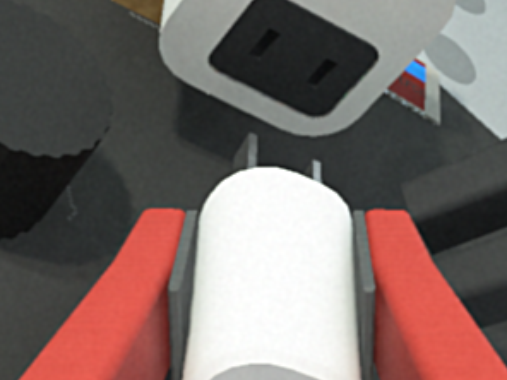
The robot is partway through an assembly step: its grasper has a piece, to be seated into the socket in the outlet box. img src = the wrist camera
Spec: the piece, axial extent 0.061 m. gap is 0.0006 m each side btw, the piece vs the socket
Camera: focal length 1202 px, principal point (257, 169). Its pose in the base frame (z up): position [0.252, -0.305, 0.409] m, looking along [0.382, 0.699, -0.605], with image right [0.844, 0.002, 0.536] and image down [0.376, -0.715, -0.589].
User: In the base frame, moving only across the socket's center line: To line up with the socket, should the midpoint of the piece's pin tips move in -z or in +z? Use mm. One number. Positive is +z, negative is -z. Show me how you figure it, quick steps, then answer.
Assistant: Move right ≈ 2.6 mm, along [0.84, -0.03, 0.54]
Move away from the camera ≈ -7.4 mm, along [0.54, -0.02, -0.84]
z: 2.6 × 0.54 + -7.4 × -0.84 = 7.6 mm
Answer: 7.6

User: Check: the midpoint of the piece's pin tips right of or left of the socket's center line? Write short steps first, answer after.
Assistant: Tip at (277, 159), socket at (293, 59)
Gap along the axis ≈ 19.2 mm
Pushed straight in, it lands at (278, 89)
Its miss has a component of 14.0 px left
Scale that way ≈ 5.3 px/mm
Offset = 14.0 / 5.3 = 2.6 mm
Answer: left

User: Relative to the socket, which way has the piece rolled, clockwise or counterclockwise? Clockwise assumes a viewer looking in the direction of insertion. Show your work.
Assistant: Across its tip, its midline runs from (241, 143) to (311, 174)
Matched to the socket, that would run from (243, 141) to (309, 176)
So it's rolled about 5° counterclockwise
Answer: counterclockwise

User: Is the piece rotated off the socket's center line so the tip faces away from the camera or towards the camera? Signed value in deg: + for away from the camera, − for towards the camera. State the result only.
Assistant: 8

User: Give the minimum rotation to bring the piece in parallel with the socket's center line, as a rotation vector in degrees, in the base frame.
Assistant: [7, 0, 4]

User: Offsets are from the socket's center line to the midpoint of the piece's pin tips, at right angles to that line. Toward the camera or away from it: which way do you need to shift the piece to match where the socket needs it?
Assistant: Toward

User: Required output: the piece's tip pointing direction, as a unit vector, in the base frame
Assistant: [0.10, 0.99, -0.11]

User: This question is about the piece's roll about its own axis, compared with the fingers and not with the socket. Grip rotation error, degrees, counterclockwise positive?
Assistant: -28°

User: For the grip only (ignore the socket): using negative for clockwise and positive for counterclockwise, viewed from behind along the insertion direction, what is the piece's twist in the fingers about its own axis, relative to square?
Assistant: -28°

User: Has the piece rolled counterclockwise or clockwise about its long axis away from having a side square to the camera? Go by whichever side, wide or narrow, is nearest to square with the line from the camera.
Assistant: clockwise
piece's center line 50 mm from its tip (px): (272, 362)
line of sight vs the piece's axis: 36°
